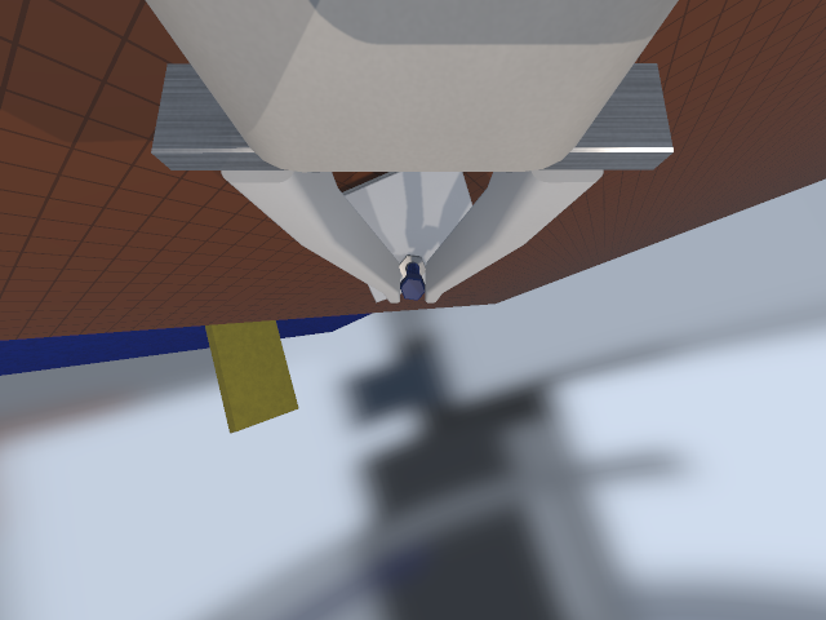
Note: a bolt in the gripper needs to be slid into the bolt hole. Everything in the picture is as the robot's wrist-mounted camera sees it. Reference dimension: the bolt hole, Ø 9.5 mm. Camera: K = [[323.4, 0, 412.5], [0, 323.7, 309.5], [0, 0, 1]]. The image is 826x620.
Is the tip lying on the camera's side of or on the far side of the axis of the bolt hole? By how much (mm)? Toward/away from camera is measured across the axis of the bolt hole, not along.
3 mm to the camera's side
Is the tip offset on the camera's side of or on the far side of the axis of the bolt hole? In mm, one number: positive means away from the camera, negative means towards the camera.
-3
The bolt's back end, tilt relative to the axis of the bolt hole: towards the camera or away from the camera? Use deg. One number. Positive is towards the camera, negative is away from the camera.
-1.4
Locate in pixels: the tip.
[413, 268]
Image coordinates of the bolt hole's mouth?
[412, 268]
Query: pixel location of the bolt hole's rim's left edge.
[405, 268]
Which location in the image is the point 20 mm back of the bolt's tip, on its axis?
[413, 280]
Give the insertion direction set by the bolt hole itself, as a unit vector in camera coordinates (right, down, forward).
[0.00, -0.42, 0.91]
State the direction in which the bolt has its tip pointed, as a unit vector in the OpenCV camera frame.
[0.01, -0.45, 0.90]
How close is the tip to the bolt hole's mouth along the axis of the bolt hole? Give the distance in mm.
Can't tell exactly at this size: probably 0 to 20 mm. A closer look would settle it.
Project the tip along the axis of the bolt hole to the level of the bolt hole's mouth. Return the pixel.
[413, 264]
